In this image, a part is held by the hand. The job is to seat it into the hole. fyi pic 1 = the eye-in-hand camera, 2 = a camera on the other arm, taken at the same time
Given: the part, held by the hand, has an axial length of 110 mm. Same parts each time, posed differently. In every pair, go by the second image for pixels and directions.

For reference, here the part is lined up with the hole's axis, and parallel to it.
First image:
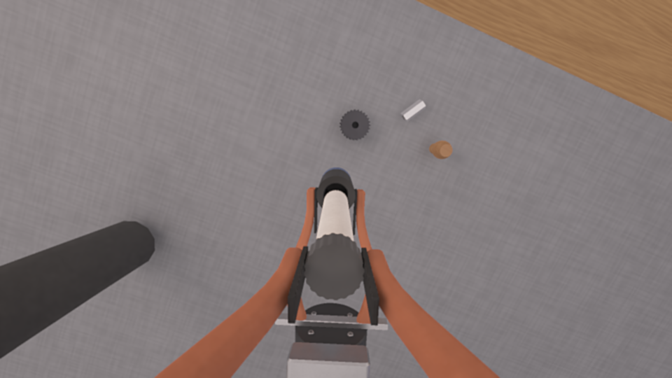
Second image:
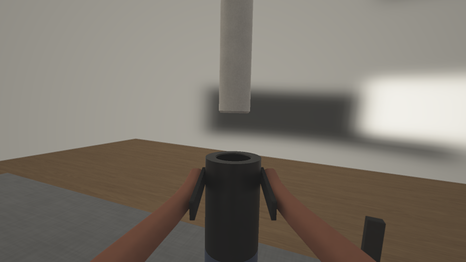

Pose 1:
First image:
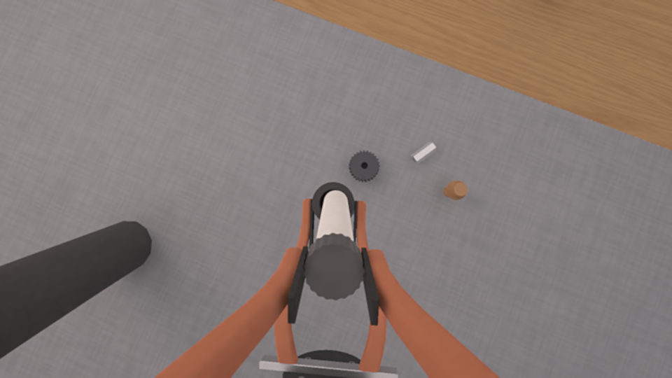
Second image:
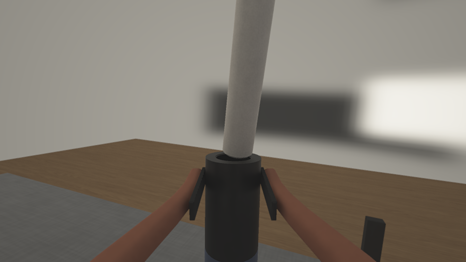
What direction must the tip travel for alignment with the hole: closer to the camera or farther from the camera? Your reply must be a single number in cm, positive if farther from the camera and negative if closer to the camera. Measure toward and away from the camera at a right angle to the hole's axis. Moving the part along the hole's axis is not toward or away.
-0.09
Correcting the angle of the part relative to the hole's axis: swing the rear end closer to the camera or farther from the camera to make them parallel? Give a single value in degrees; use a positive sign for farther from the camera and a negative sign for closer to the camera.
15
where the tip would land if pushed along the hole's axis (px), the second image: [237, 156]

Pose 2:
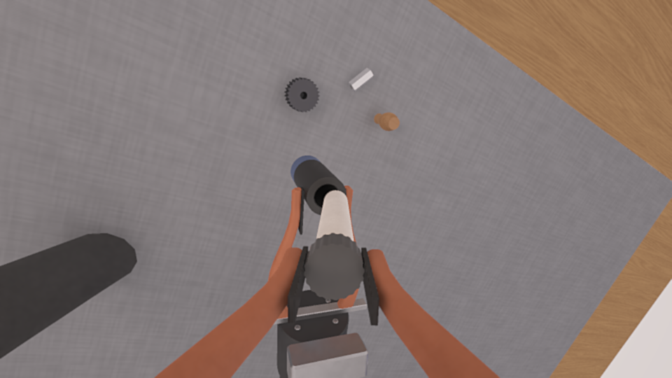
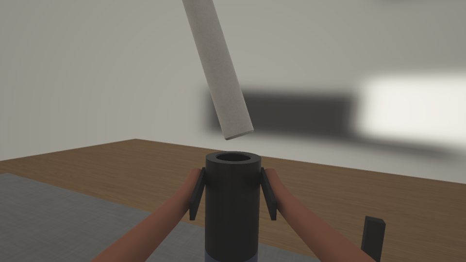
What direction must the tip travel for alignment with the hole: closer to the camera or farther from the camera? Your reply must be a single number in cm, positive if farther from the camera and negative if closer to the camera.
-0.03
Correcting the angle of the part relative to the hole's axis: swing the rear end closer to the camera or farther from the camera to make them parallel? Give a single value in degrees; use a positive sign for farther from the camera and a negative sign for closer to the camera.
-9
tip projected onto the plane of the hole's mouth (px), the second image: [239, 156]
